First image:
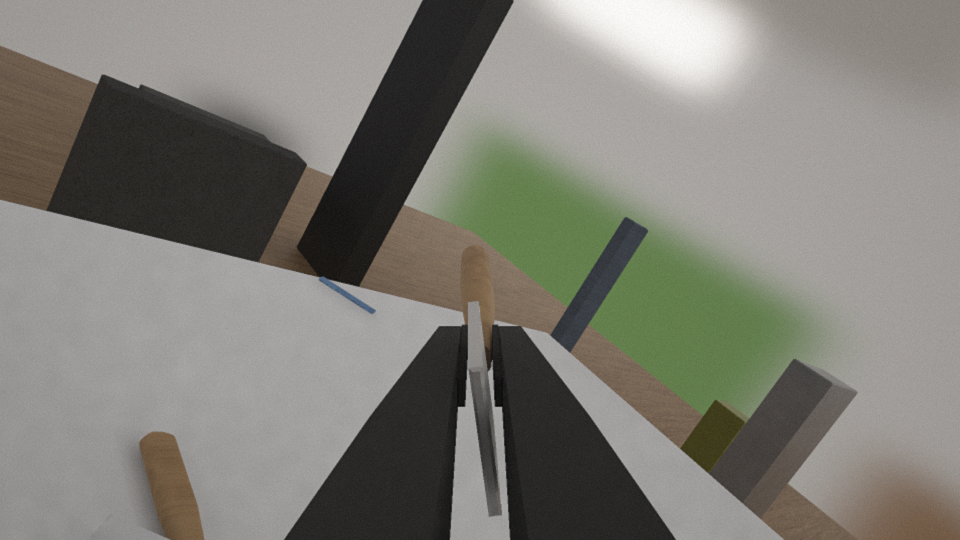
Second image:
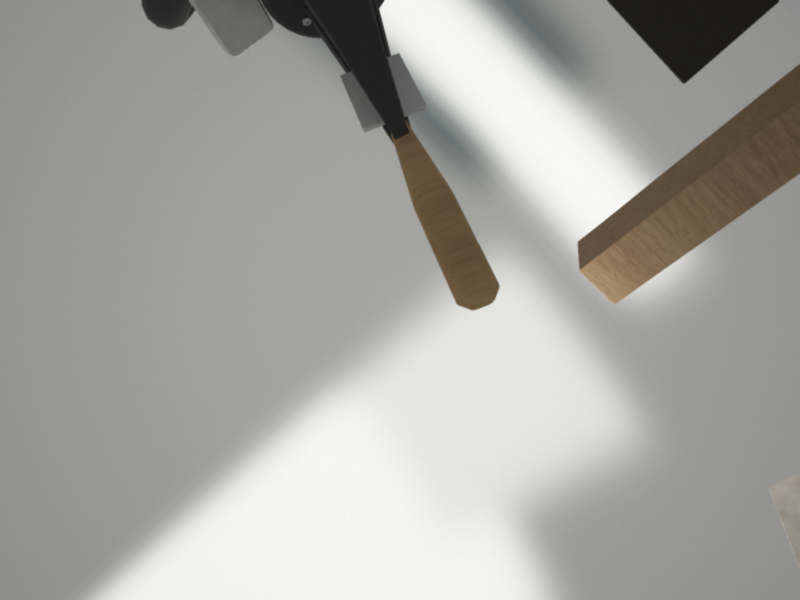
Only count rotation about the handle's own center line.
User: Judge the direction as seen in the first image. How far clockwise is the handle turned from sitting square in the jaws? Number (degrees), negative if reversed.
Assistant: -7.0
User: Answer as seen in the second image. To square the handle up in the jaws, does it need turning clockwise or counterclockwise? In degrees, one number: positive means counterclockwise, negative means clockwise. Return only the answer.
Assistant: +7.0
